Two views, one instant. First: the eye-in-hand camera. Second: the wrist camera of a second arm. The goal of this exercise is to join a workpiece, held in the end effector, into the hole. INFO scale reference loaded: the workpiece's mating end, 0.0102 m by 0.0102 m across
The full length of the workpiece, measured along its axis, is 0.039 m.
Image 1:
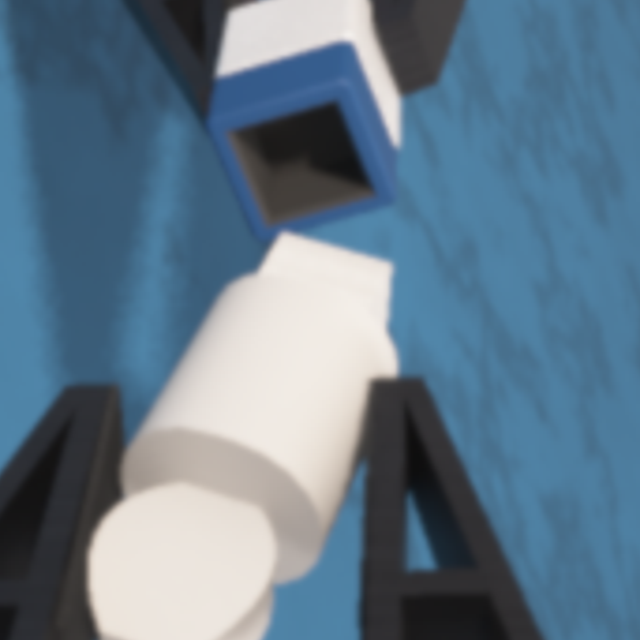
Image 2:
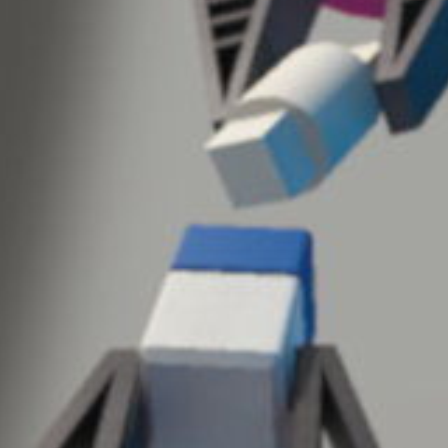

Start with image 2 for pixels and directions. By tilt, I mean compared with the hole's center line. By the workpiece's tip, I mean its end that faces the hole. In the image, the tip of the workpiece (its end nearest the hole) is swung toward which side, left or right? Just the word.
left
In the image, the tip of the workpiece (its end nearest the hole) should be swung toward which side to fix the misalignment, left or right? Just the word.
right
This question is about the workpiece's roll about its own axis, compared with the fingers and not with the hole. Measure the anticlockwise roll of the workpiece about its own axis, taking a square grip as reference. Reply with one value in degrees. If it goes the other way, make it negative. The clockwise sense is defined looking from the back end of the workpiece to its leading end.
-6
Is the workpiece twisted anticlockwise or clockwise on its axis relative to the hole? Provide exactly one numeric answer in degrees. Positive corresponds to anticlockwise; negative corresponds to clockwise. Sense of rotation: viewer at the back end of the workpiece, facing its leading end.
-24
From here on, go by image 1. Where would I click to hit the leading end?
(334, 289)
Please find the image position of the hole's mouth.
(301, 163)
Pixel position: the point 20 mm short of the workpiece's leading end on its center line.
(246, 456)
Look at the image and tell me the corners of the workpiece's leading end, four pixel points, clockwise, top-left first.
(286, 233), (389, 263), (383, 344), (282, 314)
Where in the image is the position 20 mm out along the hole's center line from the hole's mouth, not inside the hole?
(288, 285)
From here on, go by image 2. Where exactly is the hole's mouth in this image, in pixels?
(252, 278)
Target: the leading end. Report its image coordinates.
(247, 173)
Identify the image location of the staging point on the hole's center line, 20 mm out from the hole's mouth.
(278, 188)
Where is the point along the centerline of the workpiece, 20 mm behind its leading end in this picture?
(315, 107)
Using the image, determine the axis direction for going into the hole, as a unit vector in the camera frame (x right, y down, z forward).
[-0.09, 0.38, -0.92]
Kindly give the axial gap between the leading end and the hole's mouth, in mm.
23.1
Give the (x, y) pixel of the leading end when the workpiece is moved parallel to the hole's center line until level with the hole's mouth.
(213, 275)
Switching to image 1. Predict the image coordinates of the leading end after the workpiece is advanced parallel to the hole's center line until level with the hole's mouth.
(345, 149)
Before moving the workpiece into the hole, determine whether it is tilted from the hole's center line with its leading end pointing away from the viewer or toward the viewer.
toward
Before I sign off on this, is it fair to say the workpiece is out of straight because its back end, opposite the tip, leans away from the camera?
Yes
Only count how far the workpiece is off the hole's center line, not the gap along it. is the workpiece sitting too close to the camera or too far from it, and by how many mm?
too close to the camera, 2.1 mm
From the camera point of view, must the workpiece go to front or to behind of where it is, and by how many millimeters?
To behind, 2.1 mm
